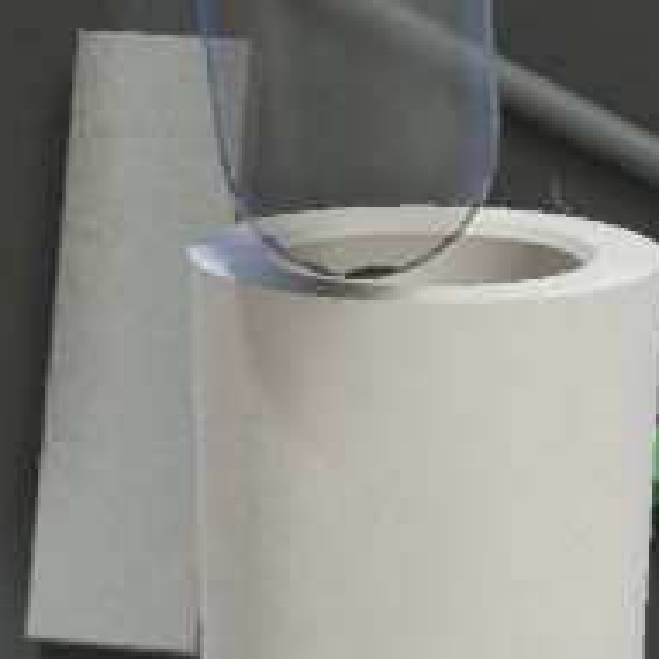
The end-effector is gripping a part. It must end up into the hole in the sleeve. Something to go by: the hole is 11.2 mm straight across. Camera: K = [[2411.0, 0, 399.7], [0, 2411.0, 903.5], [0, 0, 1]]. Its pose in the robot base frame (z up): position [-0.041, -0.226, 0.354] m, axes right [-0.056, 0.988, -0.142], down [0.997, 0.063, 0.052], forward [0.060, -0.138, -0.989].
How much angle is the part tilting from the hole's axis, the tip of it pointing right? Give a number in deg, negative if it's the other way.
6
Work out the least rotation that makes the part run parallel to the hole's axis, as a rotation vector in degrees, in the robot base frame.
[-2, -3, -5]
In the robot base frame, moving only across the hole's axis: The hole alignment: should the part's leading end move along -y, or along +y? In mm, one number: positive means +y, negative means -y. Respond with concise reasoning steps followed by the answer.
Move right ≈ 1.9 mm, along [-0.05, 0.99, -0.14]
Move to the far side ≈ 5.2 mm, along [-0.39, -0.15, -0.91]
y: 1.9 × 0.99 + 5.2 × -0.15 = 1.1 mm
=> 1.1
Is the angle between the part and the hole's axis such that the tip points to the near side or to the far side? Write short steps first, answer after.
If it were straight, the part would be seen about 78° from end-on
It's seen about 76° from end-on
Its tail end leans 78 - 76 = 2° to the near side, so its tip points to the far side
=> far side
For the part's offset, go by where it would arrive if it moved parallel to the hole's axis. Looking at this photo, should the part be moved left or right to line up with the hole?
It should be moved right.
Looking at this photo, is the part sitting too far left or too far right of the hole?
It's sitting too far left.
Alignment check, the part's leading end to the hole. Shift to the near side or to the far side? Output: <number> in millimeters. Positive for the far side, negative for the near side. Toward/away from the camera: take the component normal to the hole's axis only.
5.2
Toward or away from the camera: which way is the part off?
Toward the camera
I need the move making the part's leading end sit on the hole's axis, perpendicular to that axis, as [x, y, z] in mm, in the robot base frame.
[-2.1, 1.1, -5.0]
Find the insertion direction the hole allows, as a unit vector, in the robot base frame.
[0.92, -0.01, -0.39]
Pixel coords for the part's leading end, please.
(372, 272)
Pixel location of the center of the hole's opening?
(427, 250)
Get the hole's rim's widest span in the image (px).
313
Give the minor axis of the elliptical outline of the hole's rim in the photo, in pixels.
63
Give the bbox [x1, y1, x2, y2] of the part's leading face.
[345, 265, 399, 280]
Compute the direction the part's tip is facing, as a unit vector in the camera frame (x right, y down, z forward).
[0.10, 0.87, 0.48]
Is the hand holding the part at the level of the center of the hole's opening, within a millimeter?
yes
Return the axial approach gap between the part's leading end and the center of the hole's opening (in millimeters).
0.3
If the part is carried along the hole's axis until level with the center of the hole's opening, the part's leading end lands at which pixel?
(372, 280)
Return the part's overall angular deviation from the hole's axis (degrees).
6
